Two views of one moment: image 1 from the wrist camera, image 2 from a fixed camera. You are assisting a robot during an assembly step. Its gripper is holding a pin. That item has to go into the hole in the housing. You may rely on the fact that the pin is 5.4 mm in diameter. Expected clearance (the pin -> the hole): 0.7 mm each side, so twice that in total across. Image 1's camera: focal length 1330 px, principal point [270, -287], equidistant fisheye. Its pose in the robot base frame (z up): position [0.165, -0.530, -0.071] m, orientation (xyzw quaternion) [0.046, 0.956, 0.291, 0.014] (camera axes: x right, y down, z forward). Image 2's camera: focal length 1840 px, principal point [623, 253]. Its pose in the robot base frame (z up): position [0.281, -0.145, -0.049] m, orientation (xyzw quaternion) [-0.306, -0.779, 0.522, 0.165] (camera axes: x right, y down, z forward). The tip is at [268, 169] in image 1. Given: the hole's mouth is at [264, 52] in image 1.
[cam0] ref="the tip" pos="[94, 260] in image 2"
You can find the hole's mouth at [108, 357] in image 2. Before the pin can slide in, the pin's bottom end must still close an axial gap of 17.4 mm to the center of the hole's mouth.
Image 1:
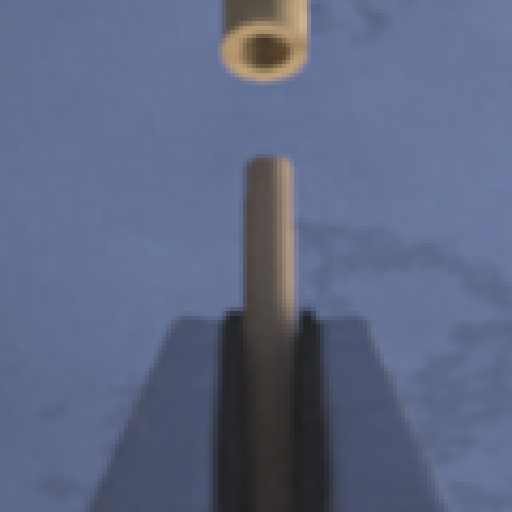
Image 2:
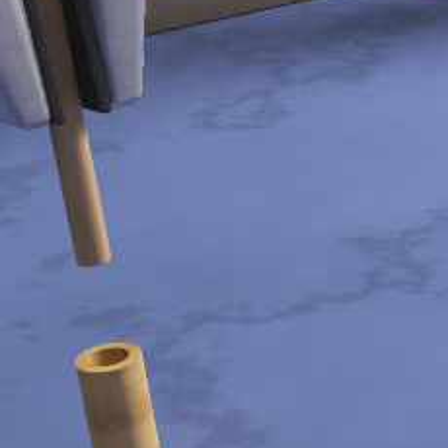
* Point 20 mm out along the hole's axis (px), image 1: [263, 184]
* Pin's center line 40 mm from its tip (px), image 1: [270, 485]
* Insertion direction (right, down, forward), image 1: [0.00, -0.56, 0.83]
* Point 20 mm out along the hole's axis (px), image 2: [86, 244]
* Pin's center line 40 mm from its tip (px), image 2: [44, 15]
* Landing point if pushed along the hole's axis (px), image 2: [112, 357]
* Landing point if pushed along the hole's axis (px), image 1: [268, 56]
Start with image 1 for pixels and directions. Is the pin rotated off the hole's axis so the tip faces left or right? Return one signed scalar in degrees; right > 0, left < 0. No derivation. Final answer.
0
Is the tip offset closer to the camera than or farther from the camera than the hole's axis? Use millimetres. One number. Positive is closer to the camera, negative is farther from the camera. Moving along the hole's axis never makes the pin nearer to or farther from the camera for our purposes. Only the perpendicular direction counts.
-1
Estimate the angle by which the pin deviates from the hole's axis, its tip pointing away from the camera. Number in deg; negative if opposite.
2
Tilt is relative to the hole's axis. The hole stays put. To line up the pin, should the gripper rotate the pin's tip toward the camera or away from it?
Rotate the tip 2° toward the camera.
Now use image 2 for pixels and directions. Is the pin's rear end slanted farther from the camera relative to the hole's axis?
Yes
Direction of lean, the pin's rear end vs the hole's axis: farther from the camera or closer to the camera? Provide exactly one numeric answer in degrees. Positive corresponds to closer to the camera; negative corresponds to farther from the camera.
-2
